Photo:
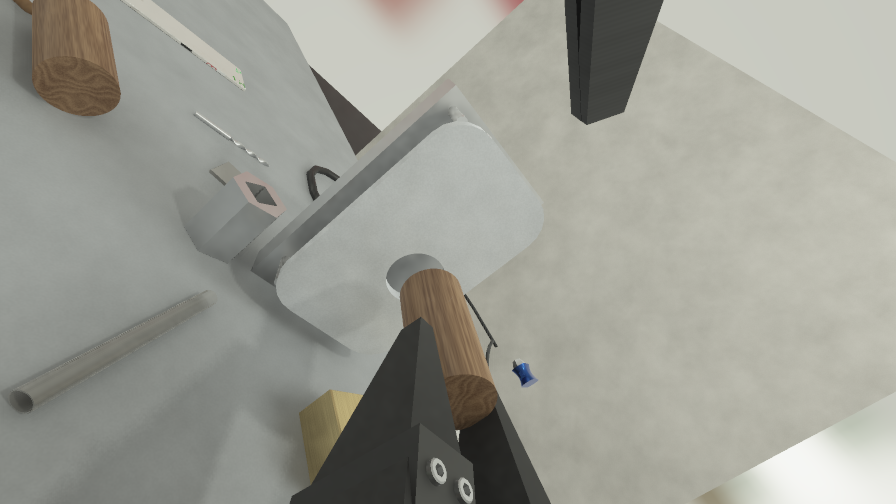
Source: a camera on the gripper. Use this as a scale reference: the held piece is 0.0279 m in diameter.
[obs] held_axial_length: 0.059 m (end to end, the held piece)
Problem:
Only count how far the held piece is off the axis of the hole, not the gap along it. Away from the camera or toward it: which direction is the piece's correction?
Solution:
Away from the camera.

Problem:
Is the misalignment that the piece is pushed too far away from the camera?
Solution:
No

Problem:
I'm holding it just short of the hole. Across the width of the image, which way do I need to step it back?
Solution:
To the left.

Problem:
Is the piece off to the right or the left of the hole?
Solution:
It's off to the right.

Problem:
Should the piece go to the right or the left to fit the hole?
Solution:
It should go to the left.
